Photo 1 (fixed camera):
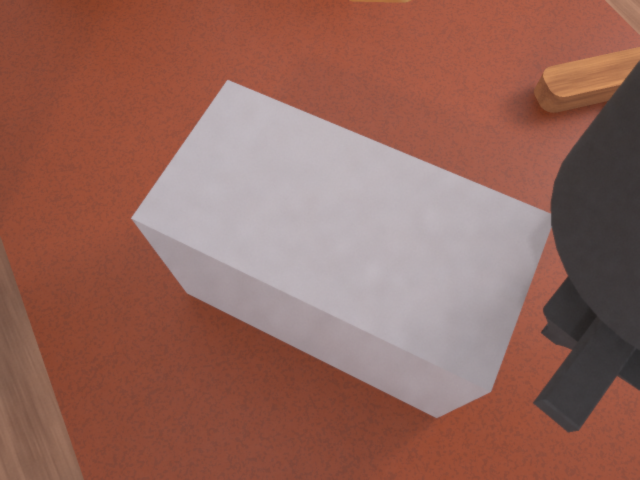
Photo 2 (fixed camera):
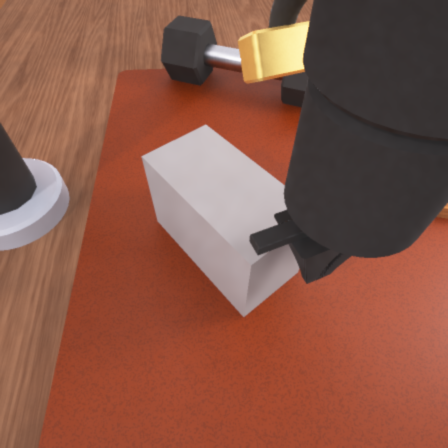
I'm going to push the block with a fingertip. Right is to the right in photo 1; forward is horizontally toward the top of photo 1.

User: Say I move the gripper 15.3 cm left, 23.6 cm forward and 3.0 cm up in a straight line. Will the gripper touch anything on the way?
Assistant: Yes
